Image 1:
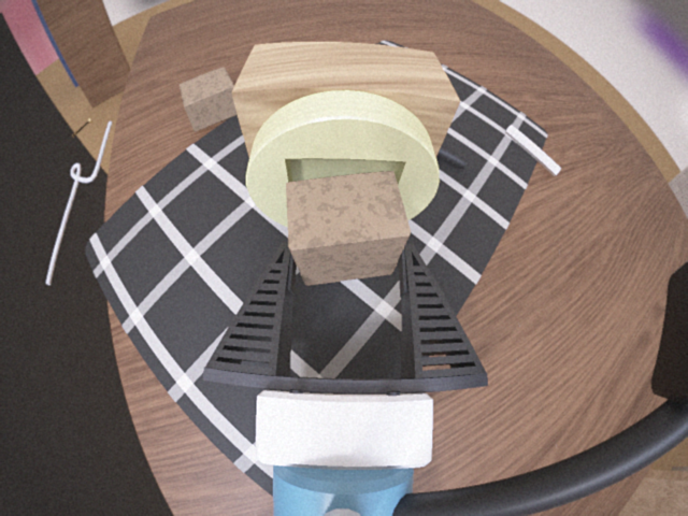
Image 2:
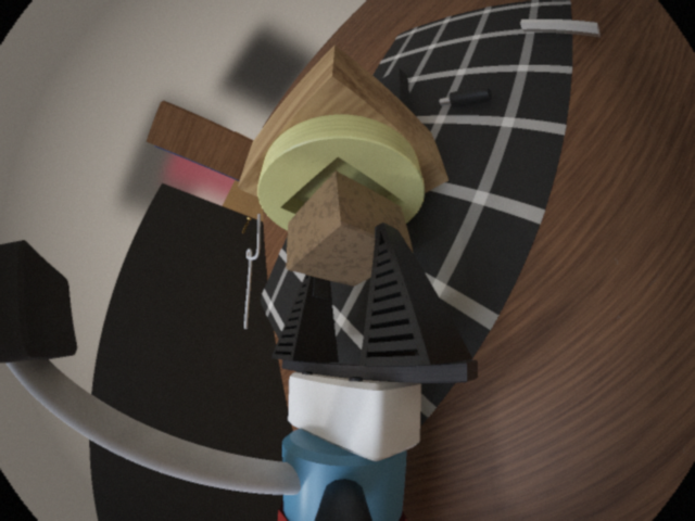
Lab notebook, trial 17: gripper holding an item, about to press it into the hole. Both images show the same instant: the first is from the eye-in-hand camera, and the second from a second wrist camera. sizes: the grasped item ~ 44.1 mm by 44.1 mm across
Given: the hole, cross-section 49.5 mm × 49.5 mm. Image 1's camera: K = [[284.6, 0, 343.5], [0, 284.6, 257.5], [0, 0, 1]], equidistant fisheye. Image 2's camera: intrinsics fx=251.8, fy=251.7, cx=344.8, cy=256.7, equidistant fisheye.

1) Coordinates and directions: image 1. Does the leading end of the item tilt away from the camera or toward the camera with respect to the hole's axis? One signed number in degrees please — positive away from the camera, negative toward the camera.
-1
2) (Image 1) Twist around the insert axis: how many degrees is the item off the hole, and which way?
4°, counterclockwise
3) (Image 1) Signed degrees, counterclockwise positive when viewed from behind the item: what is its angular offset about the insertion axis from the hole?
+4
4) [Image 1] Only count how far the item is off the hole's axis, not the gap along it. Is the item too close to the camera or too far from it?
Too far
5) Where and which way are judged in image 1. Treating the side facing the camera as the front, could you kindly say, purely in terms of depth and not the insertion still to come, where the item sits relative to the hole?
Behind it
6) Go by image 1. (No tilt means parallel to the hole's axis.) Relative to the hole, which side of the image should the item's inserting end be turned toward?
Right
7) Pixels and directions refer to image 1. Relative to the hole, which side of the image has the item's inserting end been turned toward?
Left
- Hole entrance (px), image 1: (342, 194)
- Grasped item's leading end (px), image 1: (340, 203)
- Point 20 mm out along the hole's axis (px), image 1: (343, 231)
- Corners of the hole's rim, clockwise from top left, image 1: (284, 158), (406, 161), (384, 221), (294, 220)
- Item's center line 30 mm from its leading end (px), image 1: (350, 263)
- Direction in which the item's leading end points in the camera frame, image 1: [-0.14, -0.91, 0.38]
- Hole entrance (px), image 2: (342, 204)
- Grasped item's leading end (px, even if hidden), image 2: (343, 212)
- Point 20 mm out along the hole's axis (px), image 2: (342, 236)
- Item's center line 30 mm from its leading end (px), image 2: (349, 261)
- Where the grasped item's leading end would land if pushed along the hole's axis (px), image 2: (343, 206)
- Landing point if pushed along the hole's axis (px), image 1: (340, 196)
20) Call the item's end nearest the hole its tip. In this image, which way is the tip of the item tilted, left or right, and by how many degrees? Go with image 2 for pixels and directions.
Left, 4 degrees
